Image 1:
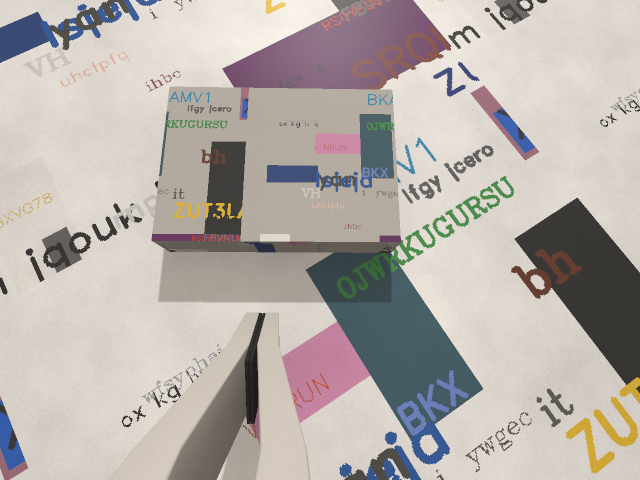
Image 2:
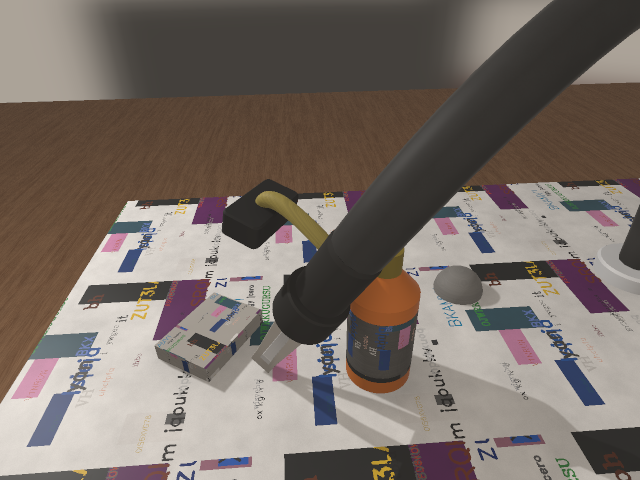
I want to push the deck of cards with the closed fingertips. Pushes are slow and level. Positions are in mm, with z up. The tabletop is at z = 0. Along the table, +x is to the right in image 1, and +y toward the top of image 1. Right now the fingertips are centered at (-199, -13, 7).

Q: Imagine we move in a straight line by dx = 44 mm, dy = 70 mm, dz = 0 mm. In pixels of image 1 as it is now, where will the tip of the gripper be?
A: (370, 173)

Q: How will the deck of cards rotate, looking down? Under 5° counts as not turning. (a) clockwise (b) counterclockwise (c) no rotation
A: b

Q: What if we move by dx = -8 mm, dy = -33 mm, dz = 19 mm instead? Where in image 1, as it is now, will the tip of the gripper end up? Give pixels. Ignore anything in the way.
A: (225, 450)

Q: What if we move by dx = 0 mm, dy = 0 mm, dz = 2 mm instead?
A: (262, 339)
